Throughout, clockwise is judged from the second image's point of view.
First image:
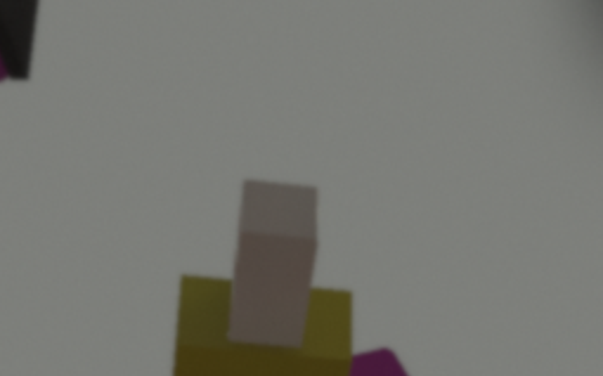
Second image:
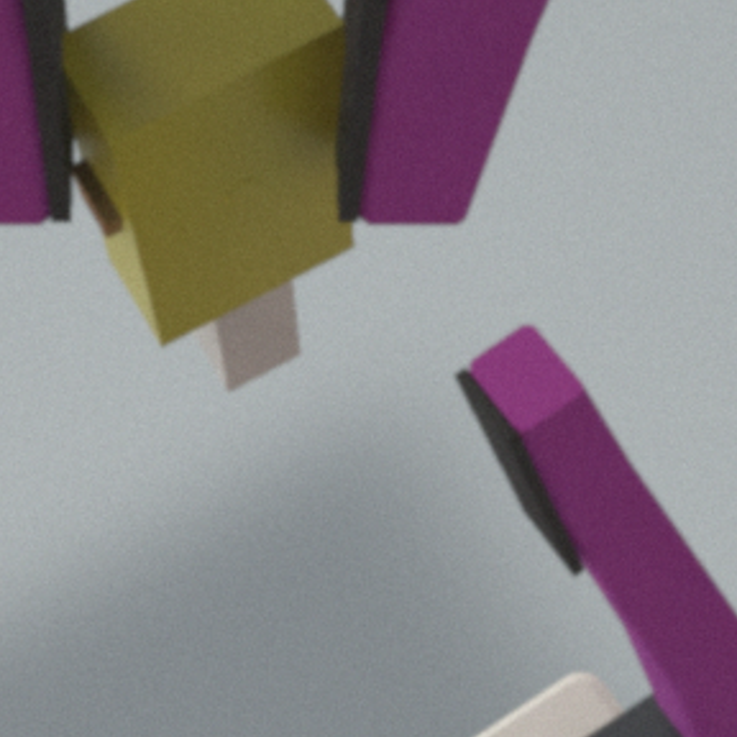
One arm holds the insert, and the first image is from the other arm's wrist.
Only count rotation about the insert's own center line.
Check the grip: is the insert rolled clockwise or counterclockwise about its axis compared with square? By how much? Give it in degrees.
Counterclockwise, 28°
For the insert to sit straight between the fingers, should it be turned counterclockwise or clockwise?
Clockwise
